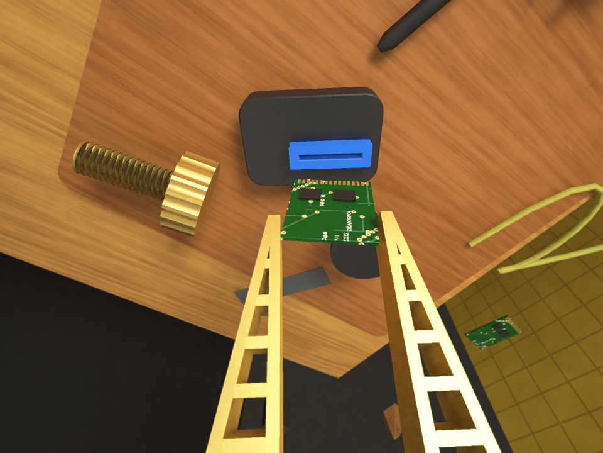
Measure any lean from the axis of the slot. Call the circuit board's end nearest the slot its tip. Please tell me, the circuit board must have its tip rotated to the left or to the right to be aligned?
To the left.

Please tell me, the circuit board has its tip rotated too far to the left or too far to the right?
Too far to the right.

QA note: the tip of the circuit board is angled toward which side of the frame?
Right

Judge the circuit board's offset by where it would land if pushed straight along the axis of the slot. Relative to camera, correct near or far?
Far

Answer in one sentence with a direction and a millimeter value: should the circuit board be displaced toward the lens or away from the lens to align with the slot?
It should be displaced 4.9 mm away from the lens.

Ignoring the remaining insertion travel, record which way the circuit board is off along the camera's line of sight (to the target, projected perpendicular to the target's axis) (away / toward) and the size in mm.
Toward, 4.9 mm
